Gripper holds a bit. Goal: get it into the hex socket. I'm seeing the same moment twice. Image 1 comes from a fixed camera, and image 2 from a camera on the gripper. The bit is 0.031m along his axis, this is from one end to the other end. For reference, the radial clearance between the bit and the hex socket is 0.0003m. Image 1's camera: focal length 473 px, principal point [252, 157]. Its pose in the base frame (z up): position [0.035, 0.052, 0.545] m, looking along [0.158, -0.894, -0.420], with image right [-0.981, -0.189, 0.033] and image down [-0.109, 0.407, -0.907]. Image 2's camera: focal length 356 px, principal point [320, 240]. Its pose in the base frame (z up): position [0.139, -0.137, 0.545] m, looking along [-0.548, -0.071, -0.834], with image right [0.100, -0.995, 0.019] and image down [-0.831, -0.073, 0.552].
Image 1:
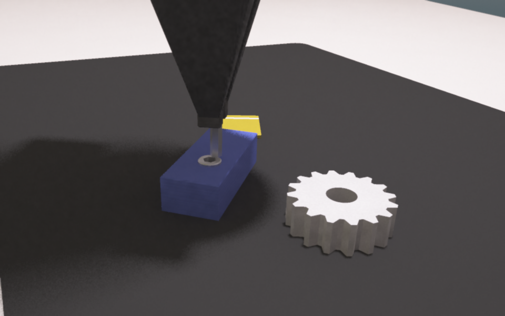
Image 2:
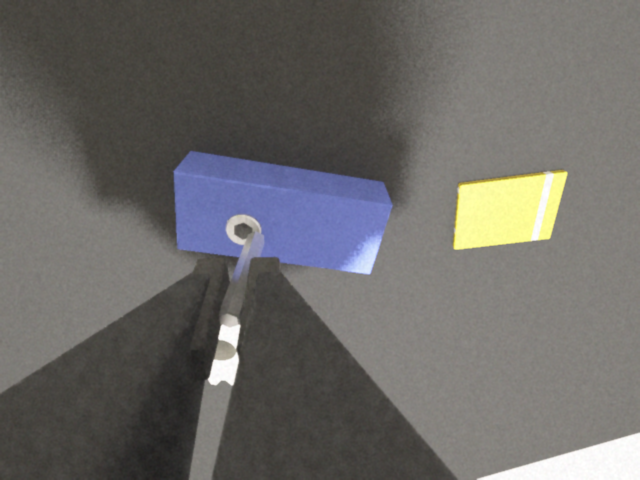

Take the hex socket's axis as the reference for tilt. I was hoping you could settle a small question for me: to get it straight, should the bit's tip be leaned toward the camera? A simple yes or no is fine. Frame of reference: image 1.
Yes

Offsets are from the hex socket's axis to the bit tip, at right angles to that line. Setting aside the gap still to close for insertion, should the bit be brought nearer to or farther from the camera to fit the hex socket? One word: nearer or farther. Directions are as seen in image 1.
nearer

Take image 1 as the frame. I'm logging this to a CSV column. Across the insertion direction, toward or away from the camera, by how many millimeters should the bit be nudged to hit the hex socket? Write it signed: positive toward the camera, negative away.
3.2

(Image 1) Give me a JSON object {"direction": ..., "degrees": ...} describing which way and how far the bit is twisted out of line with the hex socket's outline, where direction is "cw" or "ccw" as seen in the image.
{"direction": "ccw", "degrees": 9}

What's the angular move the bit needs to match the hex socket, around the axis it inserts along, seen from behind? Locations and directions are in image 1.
9 degrees clockwise

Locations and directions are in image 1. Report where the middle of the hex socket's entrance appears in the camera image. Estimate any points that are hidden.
[209, 159]

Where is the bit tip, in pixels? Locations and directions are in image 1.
[216, 155]

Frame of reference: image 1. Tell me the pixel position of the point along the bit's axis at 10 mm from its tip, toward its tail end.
[216, 134]

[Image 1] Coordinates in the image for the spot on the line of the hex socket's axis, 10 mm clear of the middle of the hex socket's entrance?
[209, 137]

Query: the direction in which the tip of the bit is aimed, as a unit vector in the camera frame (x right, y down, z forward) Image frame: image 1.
[-0.04, 0.88, 0.47]

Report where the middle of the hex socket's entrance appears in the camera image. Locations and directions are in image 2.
[243, 231]

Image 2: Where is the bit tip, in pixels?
[256, 238]

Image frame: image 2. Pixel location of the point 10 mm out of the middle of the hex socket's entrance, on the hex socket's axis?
[236, 252]

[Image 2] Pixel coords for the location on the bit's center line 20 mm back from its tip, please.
[240, 285]

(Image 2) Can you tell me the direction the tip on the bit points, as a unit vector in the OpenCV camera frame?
[0.04, -0.56, 0.83]

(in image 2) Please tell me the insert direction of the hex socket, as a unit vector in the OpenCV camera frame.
[-0.02, -0.55, 0.83]

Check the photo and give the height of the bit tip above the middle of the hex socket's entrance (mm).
0.3

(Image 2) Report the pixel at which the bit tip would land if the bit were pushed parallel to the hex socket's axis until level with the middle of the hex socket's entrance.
[256, 237]

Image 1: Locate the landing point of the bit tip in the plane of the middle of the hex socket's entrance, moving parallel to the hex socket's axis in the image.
[216, 156]

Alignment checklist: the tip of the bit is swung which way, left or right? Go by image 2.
right

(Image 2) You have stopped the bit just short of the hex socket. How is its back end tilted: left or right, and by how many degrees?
Left, 3°
